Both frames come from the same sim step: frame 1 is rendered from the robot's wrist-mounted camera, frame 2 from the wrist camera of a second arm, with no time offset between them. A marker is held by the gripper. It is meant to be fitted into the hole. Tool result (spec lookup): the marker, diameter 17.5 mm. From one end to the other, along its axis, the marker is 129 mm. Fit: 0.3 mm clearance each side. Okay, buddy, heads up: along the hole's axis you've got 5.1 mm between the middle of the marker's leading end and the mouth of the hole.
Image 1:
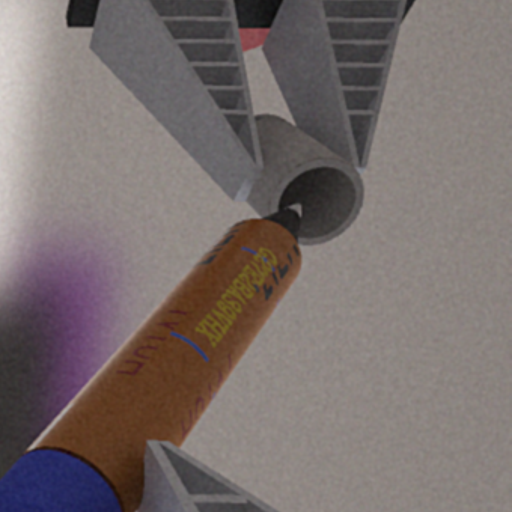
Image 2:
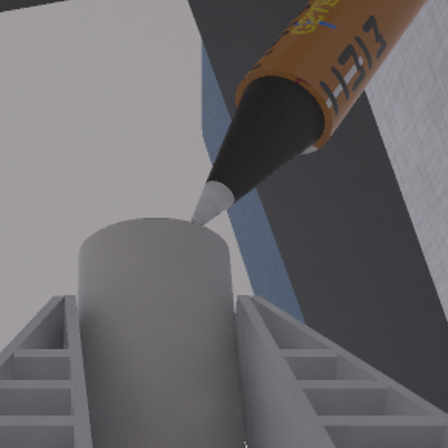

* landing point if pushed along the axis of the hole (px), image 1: x=289, y=200
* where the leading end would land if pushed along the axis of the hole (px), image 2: x=197, y=253
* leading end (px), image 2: x=195, y=224
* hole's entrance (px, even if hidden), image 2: x=153, y=254
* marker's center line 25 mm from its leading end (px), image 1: x=264, y=249

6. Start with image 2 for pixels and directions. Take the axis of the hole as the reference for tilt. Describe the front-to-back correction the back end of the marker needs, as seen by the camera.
Leaning toward the camera

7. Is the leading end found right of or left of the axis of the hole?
right

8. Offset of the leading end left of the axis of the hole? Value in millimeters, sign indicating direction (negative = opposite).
-6.5
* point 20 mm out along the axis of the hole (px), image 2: x=149, y=145

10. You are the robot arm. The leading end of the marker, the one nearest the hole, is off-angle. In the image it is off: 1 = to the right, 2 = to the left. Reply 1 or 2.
2

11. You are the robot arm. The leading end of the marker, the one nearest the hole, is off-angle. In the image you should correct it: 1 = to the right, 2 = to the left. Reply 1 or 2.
1
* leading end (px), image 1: x=297, y=207
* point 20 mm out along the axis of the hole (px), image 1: x=351, y=233
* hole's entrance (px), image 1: x=316, y=203
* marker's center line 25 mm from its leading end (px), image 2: x=270, y=128
